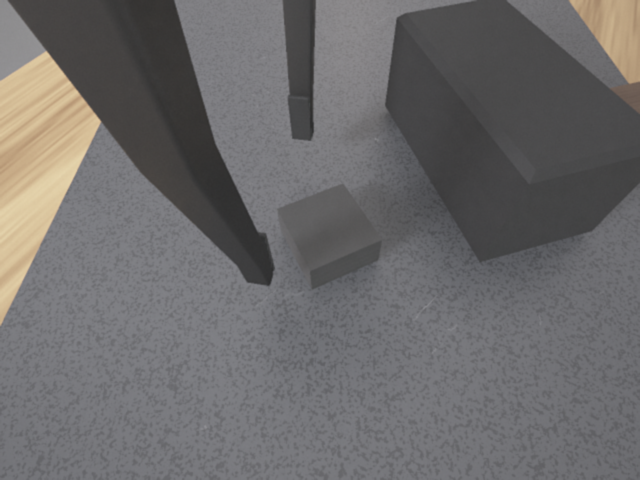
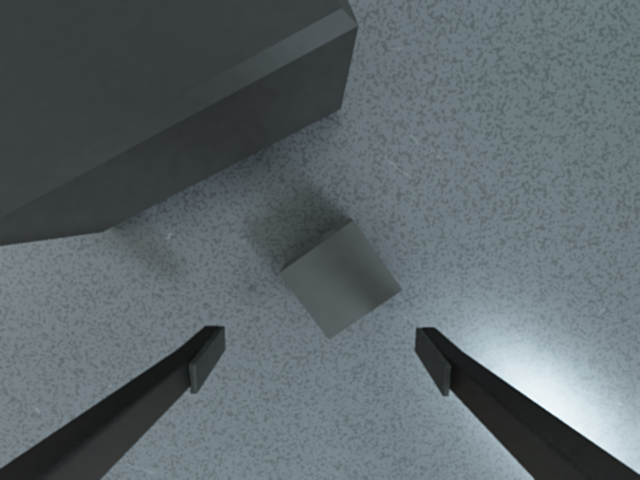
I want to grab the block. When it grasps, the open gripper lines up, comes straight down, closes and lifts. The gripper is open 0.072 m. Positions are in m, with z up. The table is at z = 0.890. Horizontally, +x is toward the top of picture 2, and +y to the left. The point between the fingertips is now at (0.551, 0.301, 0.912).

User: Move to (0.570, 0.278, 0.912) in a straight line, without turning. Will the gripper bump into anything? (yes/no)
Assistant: no
